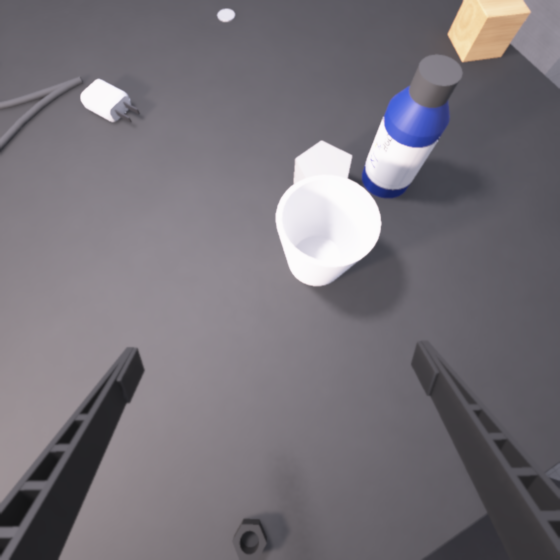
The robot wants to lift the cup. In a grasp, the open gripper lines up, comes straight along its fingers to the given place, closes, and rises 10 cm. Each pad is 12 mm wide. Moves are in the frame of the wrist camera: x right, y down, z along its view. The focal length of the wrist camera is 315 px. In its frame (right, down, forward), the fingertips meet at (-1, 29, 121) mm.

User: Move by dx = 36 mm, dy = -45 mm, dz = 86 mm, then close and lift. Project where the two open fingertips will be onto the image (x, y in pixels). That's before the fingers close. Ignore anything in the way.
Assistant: (254, 256) and (412, 253)

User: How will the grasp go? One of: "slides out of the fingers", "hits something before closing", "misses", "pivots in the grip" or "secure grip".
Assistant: slides out of the fingers

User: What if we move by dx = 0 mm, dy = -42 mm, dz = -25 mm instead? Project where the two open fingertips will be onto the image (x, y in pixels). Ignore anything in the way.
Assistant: (106, 238) and (447, 233)

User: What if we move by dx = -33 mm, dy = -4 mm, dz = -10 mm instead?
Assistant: (35, 354) and (332, 347)
